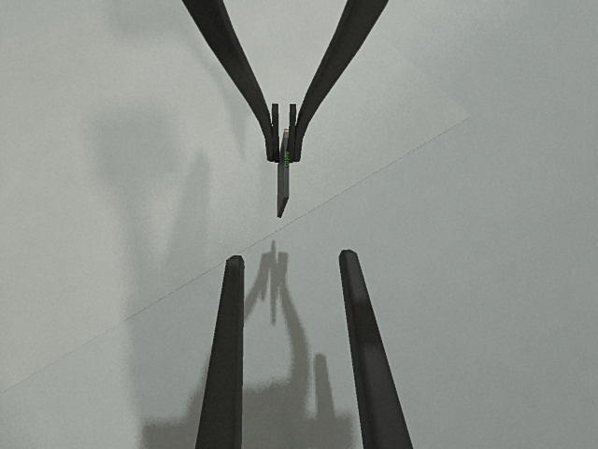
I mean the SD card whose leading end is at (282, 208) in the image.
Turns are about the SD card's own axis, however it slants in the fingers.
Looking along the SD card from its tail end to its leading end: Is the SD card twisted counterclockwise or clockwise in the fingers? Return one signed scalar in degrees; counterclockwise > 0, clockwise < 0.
+8
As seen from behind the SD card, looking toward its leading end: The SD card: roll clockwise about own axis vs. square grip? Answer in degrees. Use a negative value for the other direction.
-8
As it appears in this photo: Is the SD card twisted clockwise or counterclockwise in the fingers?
clockwise
